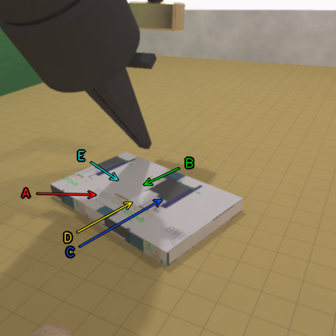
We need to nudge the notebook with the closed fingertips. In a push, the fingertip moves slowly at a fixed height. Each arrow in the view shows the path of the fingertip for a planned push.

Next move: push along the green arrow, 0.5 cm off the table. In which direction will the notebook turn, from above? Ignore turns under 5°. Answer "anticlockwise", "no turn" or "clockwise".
anticlockwise
